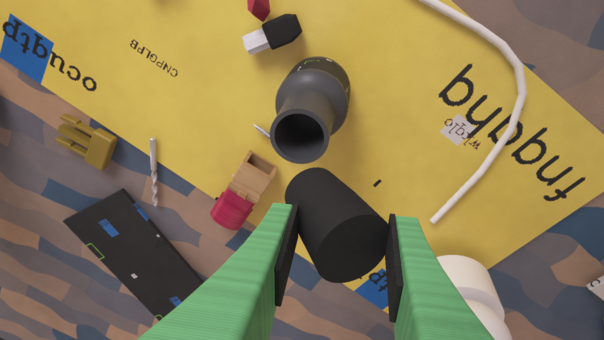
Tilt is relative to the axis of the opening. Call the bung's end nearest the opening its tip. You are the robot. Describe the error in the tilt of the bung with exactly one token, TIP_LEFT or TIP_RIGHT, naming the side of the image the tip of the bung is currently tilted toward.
TIP_LEFT
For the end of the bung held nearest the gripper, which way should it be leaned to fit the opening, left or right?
left
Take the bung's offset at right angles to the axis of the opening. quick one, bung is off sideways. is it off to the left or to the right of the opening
to the right
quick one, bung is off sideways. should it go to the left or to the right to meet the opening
to the left
